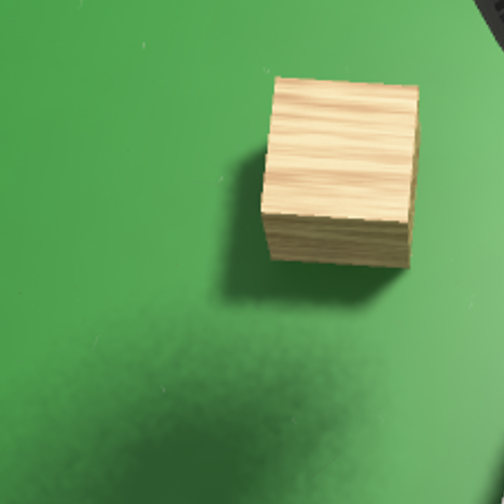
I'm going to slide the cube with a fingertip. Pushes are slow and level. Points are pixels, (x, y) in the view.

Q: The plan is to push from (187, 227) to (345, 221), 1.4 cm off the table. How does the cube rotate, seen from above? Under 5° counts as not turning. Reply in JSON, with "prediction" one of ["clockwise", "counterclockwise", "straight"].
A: {"prediction": "counterclockwise"}
